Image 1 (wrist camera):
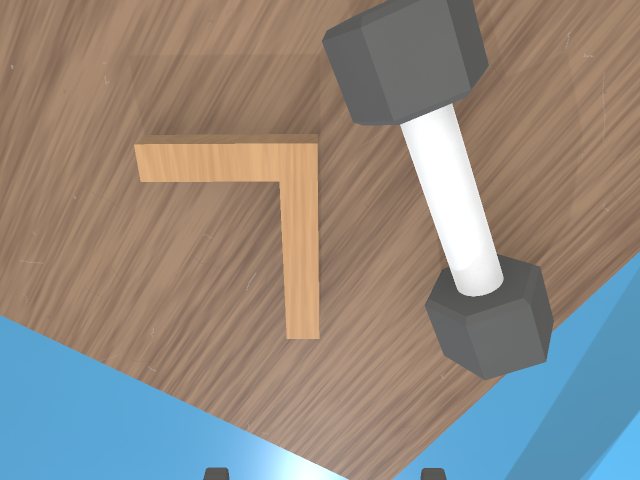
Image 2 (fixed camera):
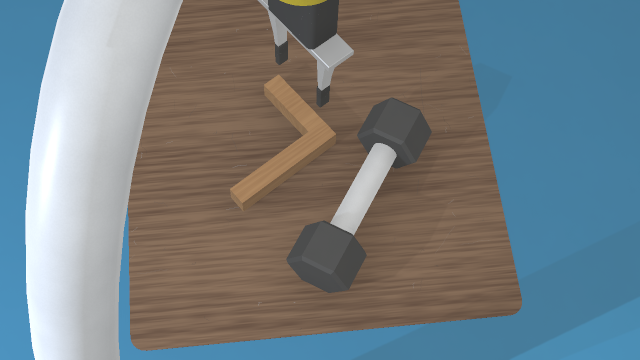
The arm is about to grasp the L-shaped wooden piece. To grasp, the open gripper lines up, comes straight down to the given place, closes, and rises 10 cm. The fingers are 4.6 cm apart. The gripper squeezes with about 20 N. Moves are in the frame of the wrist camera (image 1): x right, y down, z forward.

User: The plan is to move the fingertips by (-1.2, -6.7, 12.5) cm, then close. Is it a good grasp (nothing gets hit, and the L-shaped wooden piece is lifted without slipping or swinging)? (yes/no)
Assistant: no

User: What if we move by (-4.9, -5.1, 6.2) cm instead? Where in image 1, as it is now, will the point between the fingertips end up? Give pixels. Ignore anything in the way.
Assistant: (191, 260)

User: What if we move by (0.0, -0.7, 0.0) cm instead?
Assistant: (324, 450)
